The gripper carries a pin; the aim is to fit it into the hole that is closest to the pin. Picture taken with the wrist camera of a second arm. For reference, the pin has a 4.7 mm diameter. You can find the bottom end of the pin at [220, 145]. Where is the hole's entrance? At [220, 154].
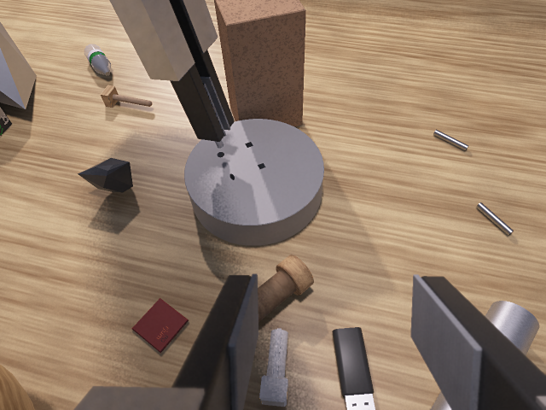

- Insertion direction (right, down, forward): [0.03, 0.59, 0.81]
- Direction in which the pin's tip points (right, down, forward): [0.24, 0.64, 0.73]
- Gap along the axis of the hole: 7.6 mm
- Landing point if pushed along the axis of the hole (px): [221, 153]

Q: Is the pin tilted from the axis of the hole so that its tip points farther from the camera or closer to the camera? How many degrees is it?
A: Can't tell exactly from this view: probably between 19 degrees closer and 31 degrees farther. A closer look or another angle would help.

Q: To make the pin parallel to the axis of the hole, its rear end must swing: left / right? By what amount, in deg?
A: Unclear from this view: somewhere between 19 degrees left and 29 degrees right. A closer look or another angle would help.

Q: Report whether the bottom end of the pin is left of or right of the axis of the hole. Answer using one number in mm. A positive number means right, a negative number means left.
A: 1.0
